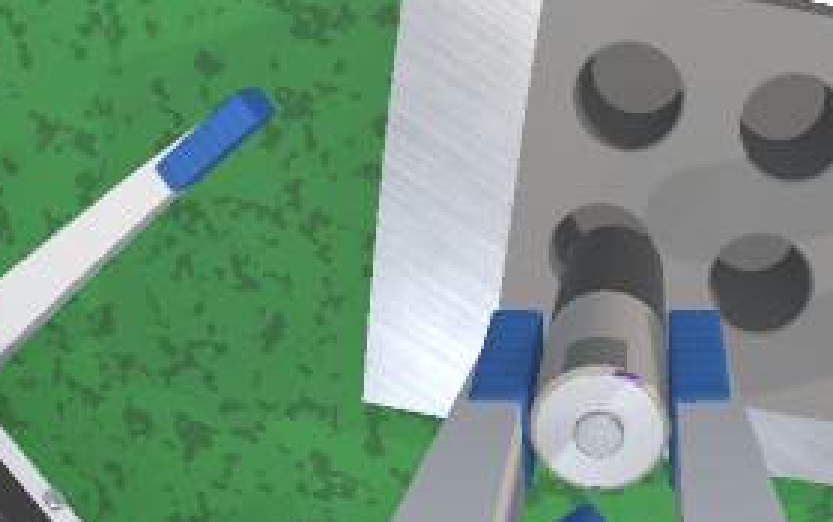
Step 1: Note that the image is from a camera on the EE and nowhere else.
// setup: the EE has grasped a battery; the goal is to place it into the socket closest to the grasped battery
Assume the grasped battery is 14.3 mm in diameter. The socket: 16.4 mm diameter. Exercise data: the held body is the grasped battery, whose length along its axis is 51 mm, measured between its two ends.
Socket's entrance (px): (600, 256)
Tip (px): (613, 271)
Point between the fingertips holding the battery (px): (605, 353)
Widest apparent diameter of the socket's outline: 104 px
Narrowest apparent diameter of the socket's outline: 98 px
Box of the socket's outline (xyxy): [548, 206, 652, 305]
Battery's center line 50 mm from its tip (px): (599, 431)
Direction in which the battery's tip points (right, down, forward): [0.00, -0.35, 0.94]
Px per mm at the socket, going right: 6.4
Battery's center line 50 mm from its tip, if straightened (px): (575, 433)
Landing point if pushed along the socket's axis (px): (620, 244)
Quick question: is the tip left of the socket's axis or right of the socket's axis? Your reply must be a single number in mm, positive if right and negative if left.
2.5
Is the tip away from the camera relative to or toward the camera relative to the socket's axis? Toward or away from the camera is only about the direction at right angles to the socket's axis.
Toward
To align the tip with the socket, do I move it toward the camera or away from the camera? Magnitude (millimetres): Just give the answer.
Away, 2.9 mm
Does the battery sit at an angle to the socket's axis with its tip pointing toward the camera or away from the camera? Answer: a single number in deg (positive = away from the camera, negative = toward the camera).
1
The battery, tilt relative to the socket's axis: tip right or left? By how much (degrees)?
Left, 3 deg
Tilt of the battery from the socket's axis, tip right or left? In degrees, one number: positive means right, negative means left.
-3
